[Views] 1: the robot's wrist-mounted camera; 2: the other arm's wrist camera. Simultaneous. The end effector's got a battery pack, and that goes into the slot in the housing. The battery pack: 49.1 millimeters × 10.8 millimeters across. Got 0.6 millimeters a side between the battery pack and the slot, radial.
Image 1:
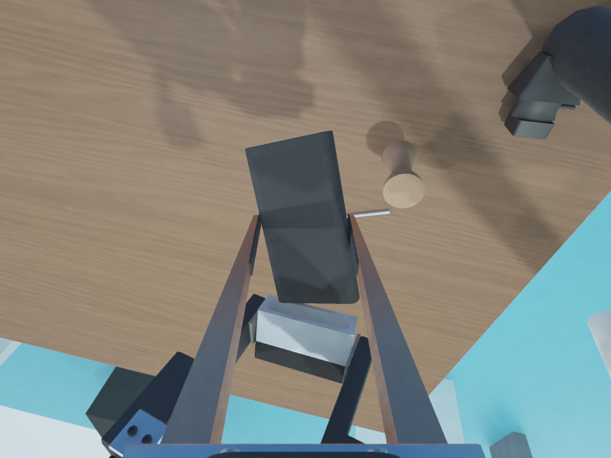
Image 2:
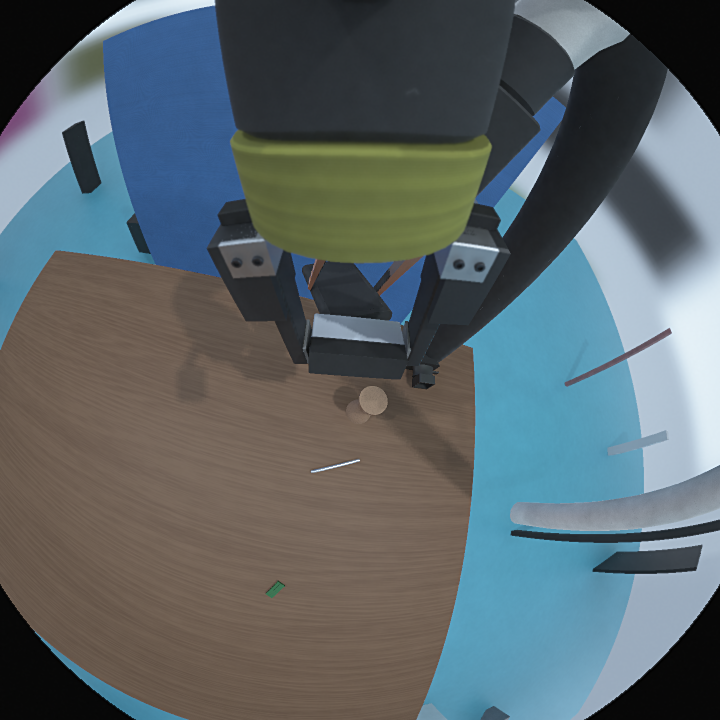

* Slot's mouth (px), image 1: [308, 313]
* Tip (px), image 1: [317, 299]
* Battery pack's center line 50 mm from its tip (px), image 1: [301, 215]
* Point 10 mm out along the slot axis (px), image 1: [310, 298]
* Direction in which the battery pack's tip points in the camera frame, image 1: [0.19, 0.96, 0.22]
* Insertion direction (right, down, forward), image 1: [-0.11, 0.93, 0.34]
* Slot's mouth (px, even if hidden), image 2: [356, 328]
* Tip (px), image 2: [360, 321]
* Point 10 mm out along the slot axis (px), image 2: [355, 318]
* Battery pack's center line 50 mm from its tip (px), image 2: [339, 286]
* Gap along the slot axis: 9.6 mm
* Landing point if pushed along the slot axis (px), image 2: [361, 330]
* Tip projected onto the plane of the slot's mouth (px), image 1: [315, 313]

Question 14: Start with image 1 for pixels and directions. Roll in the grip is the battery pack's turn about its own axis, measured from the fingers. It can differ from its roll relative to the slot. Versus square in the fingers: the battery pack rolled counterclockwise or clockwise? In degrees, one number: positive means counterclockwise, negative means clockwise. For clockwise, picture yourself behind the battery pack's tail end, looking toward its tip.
-23

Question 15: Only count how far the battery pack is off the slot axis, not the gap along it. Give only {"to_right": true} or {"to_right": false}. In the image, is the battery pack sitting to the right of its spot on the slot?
{"to_right": true}

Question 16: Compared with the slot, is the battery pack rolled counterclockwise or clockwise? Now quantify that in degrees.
Clockwise, 7°

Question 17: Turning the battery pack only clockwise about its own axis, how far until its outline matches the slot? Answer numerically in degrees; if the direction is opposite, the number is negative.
-7

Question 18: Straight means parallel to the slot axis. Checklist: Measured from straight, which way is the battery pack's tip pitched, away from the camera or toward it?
The tip is pitched 5° toward the camera.

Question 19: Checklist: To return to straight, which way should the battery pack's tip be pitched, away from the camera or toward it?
The tip should be pitched 5° away from the camera.

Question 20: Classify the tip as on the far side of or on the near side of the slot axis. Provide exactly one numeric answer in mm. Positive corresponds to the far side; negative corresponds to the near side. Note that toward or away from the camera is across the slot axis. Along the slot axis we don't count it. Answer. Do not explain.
1.4

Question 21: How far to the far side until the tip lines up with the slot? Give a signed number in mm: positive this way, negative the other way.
-1.4

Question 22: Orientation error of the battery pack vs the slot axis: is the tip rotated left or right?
Right

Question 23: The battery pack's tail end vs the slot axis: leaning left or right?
Left

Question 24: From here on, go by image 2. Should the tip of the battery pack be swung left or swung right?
It should be swung left.
